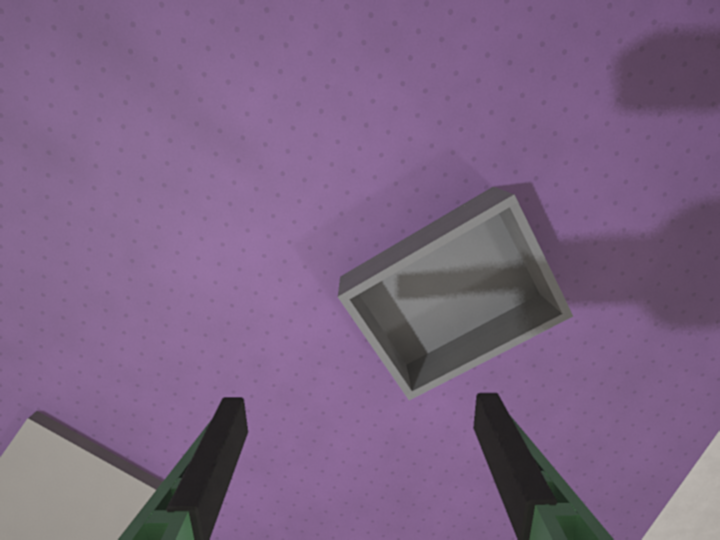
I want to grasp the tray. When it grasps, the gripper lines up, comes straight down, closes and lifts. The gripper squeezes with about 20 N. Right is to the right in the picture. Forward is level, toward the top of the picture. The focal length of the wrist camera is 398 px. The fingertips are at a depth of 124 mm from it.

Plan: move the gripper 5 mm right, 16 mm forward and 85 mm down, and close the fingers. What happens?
It's held firmly, and lifts cleanly.
